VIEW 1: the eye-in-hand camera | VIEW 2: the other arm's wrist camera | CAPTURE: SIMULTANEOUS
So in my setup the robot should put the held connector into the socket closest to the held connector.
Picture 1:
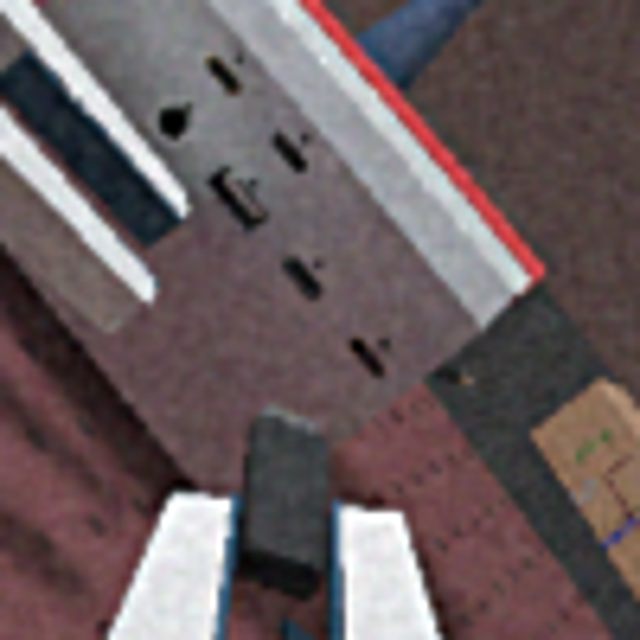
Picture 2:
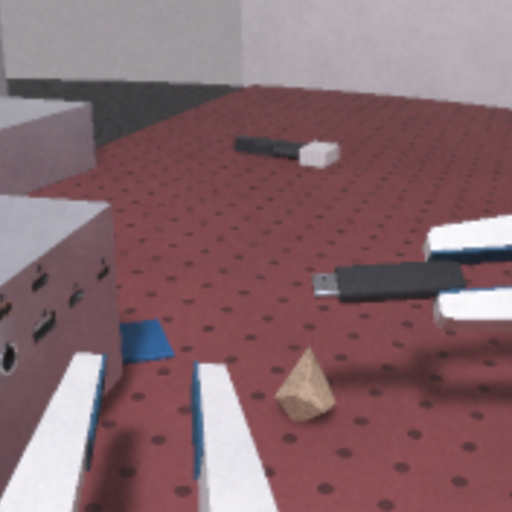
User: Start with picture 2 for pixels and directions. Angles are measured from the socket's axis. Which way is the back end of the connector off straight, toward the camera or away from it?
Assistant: Away from the camera, by 15°.
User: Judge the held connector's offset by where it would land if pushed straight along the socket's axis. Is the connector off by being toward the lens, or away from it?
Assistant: Toward the lens, 1.9 mm.
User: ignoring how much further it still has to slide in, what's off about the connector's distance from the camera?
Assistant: it's too close
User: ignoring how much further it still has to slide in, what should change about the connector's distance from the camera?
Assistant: make it farther
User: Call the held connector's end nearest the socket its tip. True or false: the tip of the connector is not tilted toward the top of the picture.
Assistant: True
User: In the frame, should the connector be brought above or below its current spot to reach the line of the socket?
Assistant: Below
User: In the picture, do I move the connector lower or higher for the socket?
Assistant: Move it lower in the picture.
